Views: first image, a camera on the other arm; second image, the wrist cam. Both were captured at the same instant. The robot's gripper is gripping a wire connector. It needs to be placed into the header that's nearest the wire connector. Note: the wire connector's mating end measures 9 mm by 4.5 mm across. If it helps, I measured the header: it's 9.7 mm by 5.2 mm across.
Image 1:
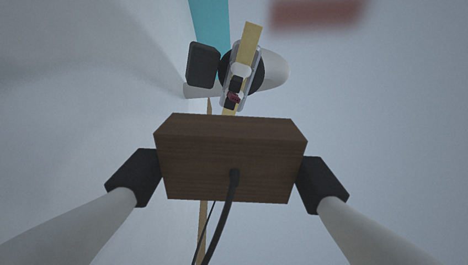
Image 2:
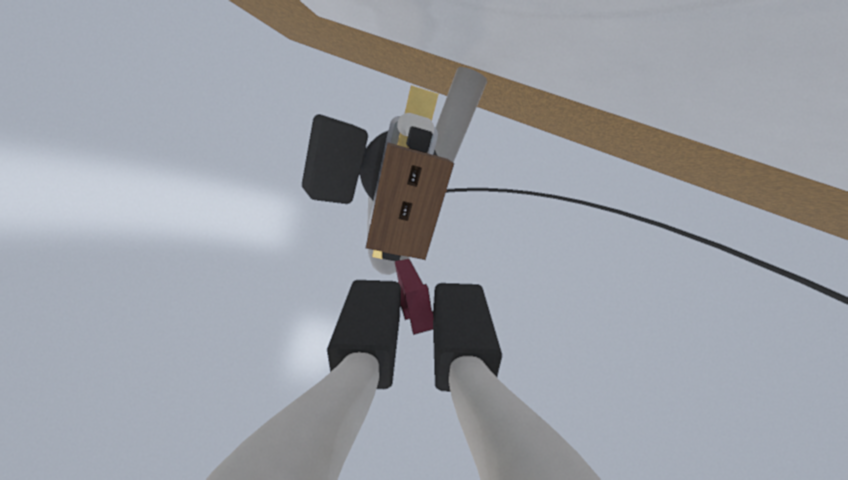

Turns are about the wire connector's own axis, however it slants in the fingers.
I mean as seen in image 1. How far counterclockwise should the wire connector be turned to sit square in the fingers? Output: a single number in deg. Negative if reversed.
11

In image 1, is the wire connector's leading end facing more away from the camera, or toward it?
Toward
